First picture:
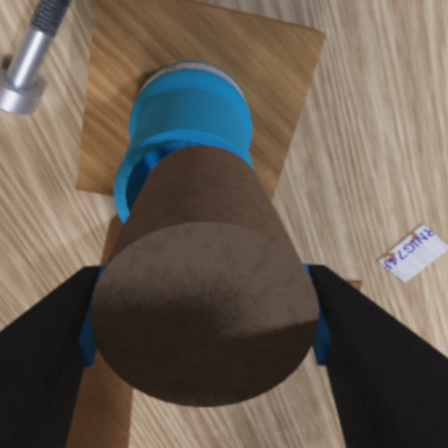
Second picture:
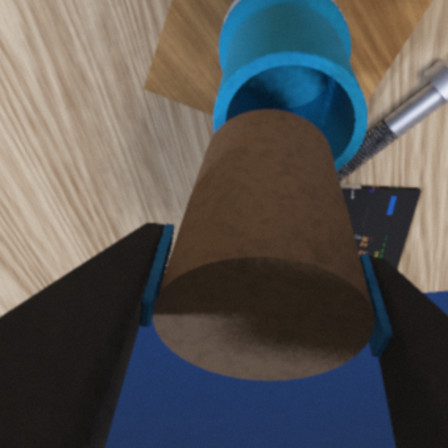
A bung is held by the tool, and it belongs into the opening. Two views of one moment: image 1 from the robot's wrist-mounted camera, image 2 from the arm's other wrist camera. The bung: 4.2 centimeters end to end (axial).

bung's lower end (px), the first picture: [202, 202]
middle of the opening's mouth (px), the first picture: [186, 198]
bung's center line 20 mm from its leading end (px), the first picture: [203, 246]
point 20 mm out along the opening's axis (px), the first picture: [183, 240]
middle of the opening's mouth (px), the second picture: [290, 125]
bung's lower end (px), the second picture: [268, 162]
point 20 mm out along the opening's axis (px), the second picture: [293, 171]
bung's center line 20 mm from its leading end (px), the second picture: [266, 225]
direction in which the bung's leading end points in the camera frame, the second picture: [0.03, -0.57, 0.82]
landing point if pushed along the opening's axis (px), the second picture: [269, 138]
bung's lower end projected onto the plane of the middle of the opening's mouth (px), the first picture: [202, 182]
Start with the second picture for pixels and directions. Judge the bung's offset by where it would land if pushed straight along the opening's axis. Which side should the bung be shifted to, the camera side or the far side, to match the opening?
The camera side, 4 mm.
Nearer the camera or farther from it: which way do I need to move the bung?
Nearer the camera.
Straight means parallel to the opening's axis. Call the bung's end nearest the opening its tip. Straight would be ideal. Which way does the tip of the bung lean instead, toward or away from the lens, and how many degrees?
Toward the lens, 4°
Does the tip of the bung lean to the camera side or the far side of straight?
It leans to the camera side, by 4°.
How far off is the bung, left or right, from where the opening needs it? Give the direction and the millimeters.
6 mm left
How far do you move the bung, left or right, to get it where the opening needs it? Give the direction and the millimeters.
6 mm right
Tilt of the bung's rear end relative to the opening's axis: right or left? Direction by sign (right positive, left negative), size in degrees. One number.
-1
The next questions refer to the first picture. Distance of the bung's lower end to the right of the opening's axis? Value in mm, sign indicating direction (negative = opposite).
4
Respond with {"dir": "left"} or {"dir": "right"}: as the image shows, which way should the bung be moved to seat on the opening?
{"dir": "left"}
